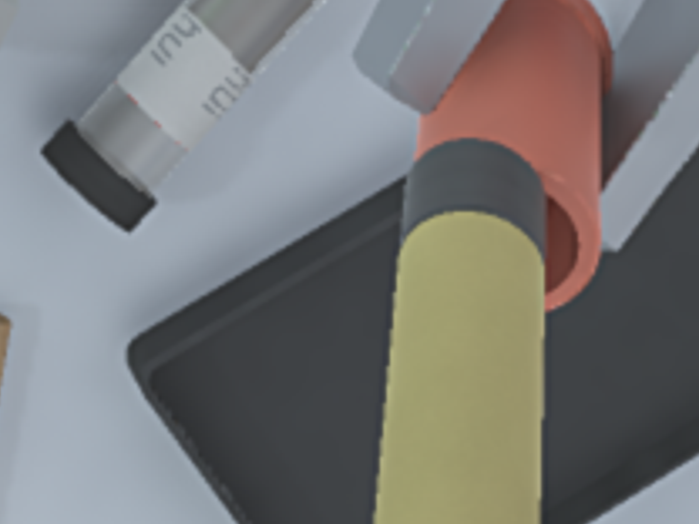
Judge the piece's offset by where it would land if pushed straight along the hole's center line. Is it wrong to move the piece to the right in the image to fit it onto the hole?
No
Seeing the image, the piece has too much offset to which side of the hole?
The left
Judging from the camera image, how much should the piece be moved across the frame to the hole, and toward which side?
3 mm toward the right
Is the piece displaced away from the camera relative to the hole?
No
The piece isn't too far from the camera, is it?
No, it isn't.
